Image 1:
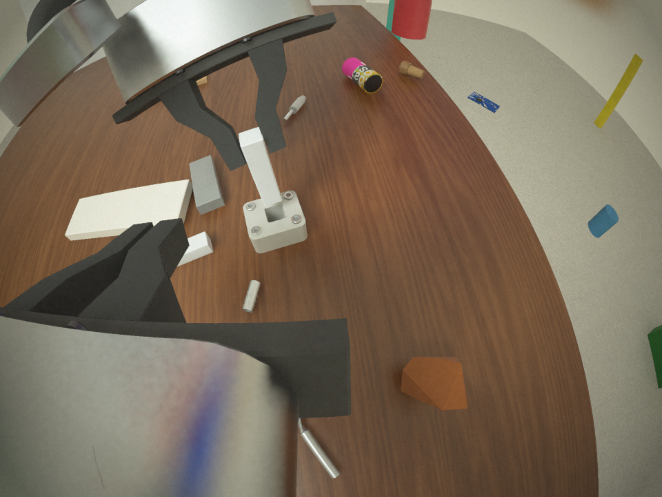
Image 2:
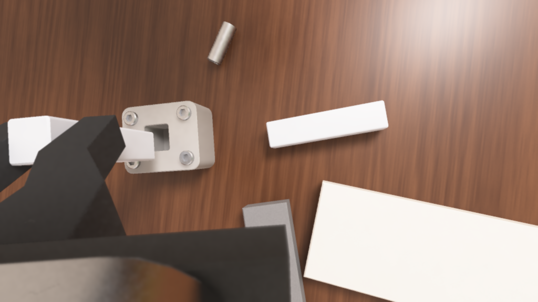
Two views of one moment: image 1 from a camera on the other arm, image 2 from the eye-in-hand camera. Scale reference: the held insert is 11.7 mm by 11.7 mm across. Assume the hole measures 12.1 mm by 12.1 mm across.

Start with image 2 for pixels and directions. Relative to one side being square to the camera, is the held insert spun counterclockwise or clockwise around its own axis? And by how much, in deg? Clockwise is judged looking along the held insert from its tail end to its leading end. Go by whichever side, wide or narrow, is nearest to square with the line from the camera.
7 degrees counterclockwise
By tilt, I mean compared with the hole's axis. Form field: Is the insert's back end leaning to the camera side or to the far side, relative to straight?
The back end leans 4° to the camera side.
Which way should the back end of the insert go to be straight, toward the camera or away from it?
Away from the camera, by 4°.
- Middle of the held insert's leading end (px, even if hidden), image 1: [271, 197]
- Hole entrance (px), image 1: [275, 212]
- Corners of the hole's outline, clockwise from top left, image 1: [264, 208], [281, 203], [286, 217], [268, 222]
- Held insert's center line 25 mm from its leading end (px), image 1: [262, 170]
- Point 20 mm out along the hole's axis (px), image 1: [270, 193]
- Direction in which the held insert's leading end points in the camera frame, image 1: [0.05, 0.46, 0.89]
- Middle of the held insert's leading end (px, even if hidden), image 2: [141, 147]
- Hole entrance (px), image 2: [156, 138]
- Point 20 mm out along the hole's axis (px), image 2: [127, 135]
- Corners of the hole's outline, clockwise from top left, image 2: [143, 126], [167, 123], [169, 150], [145, 152]
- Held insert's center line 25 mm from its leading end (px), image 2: [100, 144]
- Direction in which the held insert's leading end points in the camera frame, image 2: [0.12, 0.02, 0.99]
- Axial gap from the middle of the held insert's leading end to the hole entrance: 10.9 mm
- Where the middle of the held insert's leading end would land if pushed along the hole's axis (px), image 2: [156, 147]
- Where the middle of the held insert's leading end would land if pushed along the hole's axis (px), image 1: [274, 207]
